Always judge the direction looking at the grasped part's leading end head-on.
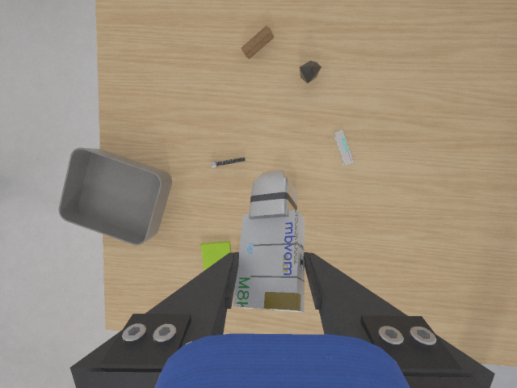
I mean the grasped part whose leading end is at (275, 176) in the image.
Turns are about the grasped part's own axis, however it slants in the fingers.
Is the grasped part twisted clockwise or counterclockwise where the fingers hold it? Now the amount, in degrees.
Clockwise, 22.0 degrees
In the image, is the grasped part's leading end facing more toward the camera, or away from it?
Away
